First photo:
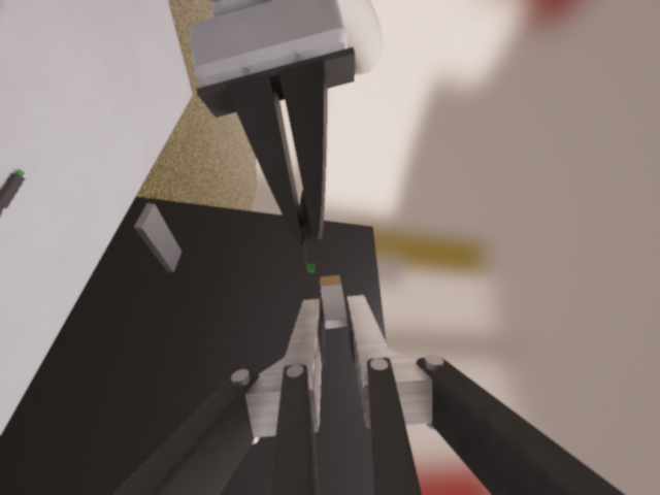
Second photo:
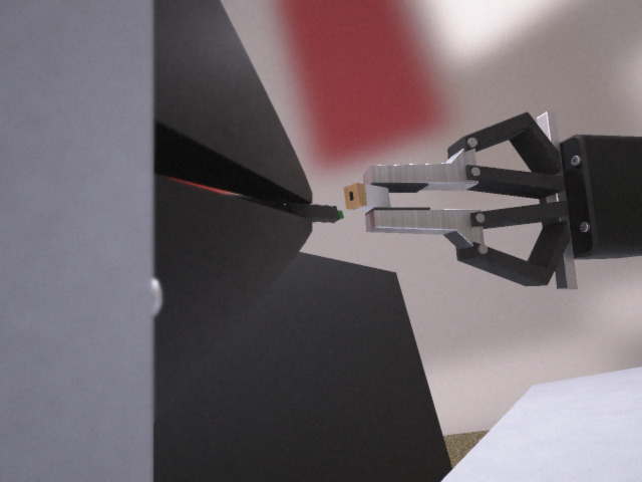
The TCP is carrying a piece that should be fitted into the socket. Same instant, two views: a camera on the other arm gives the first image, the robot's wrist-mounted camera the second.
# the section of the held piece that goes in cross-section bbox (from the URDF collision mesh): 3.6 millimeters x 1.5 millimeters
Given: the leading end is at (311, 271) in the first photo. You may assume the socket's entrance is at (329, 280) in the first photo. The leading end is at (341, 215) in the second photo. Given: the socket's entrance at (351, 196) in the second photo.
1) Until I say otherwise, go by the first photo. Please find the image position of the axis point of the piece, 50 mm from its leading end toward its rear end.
(306, 213)
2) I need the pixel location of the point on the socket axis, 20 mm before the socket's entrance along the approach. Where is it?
(325, 252)
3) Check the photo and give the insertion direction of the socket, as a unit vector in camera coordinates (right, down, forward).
[0.12, 0.73, -0.67]
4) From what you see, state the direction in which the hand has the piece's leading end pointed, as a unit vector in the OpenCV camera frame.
[0.12, 0.73, -0.67]
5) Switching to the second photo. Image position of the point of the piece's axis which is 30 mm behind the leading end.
(289, 211)
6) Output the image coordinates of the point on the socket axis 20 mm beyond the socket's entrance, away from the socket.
(320, 192)
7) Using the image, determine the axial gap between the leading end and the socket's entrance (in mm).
7.8 mm
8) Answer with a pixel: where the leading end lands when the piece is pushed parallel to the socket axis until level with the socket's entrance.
(353, 215)
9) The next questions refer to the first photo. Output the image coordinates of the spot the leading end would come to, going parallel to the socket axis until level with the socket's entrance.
(312, 283)
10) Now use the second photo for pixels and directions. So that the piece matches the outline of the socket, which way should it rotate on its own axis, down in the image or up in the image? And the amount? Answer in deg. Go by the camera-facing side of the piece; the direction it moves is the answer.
Can't tell exactly from this view: somewhere between 4° up and 34° down. I'd look again from closer, or from another side.
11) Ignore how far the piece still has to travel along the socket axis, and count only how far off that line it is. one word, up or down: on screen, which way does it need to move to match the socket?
up
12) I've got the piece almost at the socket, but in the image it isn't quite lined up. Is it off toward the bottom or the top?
bottom
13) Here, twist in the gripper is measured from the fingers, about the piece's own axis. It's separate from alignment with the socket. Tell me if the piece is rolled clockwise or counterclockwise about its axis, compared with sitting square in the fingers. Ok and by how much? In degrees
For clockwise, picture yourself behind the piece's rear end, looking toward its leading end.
Hard to tell from this view: probably between 9° clockwise and 30° counterclockwise. A closer look or another angle would help.
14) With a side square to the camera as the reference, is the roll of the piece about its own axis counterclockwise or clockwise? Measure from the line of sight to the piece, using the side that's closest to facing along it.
Counterclockwise
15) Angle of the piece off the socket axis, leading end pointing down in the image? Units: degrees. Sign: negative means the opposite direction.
0
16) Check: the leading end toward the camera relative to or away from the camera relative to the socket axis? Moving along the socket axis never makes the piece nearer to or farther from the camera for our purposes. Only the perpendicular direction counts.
Toward
